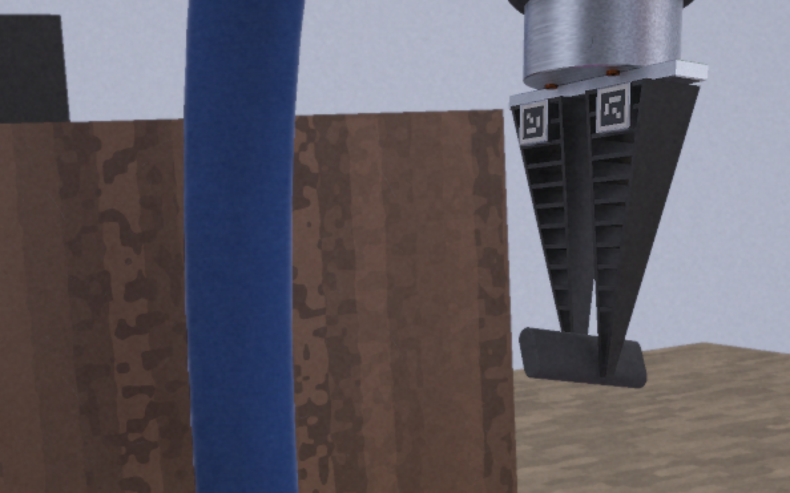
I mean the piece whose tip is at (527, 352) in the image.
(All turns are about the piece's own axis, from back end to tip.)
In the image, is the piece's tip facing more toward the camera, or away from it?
toward
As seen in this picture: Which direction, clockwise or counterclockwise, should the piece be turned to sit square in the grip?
clockwise
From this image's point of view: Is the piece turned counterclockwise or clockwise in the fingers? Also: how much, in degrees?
24.3° counterclockwise
